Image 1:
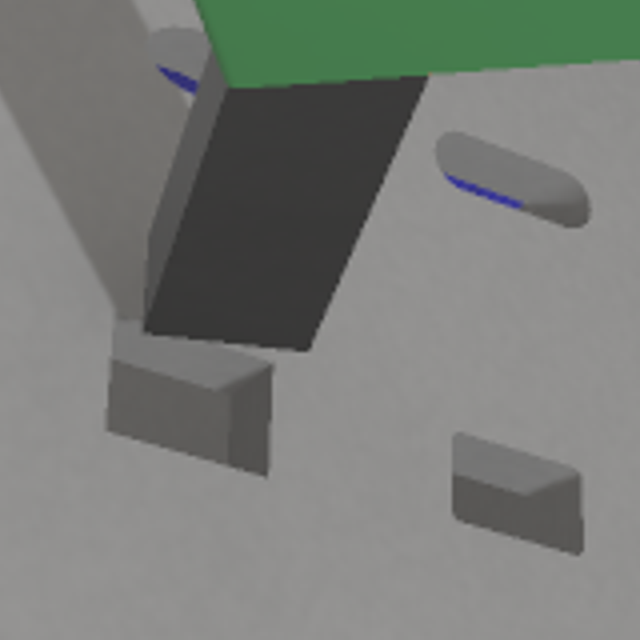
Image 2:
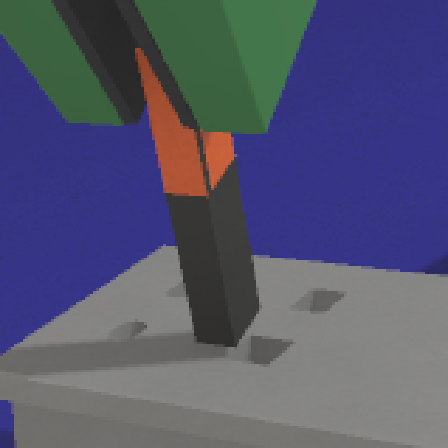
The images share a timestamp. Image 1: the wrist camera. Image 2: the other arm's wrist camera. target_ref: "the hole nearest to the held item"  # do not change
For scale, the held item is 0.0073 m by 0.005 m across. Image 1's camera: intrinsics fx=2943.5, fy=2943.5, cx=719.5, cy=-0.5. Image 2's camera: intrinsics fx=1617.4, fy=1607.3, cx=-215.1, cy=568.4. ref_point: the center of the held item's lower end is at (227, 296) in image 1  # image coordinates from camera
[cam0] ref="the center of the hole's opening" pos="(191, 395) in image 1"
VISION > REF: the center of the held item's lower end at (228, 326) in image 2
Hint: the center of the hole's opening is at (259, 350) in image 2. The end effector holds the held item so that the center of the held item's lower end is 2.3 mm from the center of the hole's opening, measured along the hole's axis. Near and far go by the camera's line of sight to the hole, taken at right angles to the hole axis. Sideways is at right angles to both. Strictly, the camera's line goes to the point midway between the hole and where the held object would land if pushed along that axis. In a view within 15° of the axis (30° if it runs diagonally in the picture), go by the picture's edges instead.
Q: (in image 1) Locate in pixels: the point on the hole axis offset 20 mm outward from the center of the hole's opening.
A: (453, 193)
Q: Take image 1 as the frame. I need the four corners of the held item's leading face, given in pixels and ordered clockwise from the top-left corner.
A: (147, 237), (310, 257), (307, 355), (140, 336)
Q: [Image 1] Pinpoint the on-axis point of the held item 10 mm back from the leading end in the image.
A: (273, 177)
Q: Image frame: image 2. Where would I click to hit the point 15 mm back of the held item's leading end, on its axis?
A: (209, 226)
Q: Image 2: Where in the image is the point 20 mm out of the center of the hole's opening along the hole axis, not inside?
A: (262, 185)
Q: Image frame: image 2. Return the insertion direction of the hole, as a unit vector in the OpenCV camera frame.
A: [0.12, 0.87, 0.48]
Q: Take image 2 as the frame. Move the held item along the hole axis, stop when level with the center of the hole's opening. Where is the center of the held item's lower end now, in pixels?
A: (228, 345)
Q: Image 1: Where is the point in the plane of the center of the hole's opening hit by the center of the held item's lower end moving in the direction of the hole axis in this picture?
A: (199, 318)
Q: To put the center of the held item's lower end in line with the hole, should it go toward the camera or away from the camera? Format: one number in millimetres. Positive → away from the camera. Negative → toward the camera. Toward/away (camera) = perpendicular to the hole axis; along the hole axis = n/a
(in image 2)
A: -1.8
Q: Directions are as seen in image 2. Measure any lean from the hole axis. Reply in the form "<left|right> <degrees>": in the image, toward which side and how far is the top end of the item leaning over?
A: left 8
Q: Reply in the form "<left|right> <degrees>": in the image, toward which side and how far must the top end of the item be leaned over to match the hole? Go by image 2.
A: right 8
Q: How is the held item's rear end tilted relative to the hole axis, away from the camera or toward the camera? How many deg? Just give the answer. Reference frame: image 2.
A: 19° toward
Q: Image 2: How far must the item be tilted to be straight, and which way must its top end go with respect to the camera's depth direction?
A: 19 degrees, top end away from the camera
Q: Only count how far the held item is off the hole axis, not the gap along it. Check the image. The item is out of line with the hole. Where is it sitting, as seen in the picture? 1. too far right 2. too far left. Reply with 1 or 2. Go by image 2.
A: 2
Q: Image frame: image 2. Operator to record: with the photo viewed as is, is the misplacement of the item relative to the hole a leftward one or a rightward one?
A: Leftward
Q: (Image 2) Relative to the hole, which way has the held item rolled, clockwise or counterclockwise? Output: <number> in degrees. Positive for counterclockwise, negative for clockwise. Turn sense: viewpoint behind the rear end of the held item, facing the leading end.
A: 0
